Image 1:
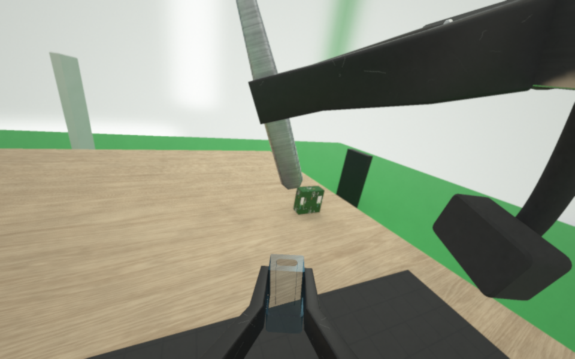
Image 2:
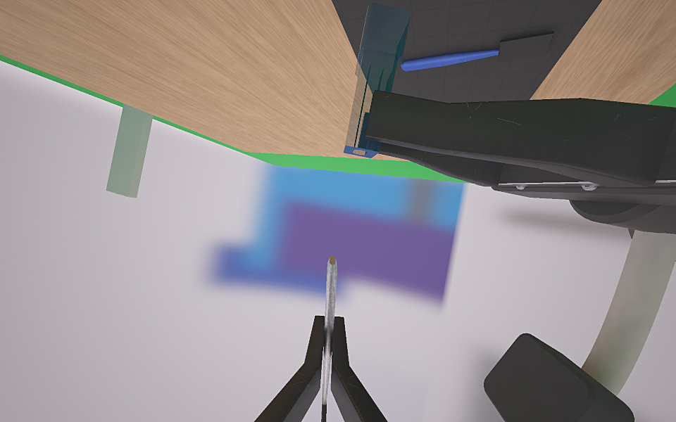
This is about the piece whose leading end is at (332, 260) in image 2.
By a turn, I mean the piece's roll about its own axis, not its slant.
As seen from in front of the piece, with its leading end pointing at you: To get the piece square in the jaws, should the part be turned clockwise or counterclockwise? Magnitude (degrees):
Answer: Clockwise, 2°
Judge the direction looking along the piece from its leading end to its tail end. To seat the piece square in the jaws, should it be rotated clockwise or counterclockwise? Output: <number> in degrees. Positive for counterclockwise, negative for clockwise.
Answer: -2
